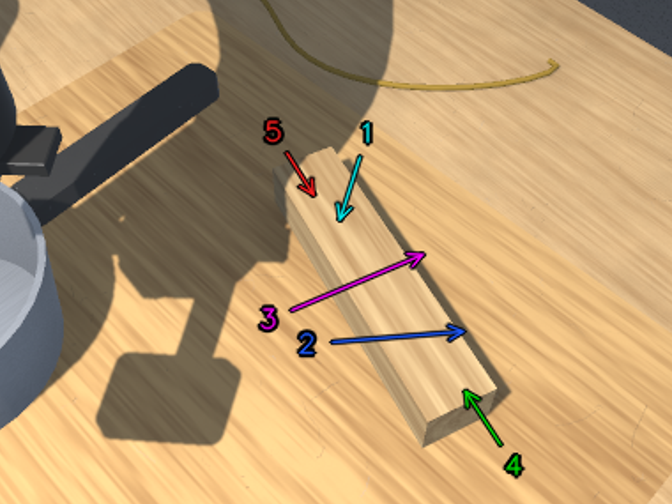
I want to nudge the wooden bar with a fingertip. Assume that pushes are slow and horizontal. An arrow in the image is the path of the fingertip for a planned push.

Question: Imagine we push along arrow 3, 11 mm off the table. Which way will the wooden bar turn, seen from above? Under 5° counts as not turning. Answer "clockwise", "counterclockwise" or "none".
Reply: clockwise
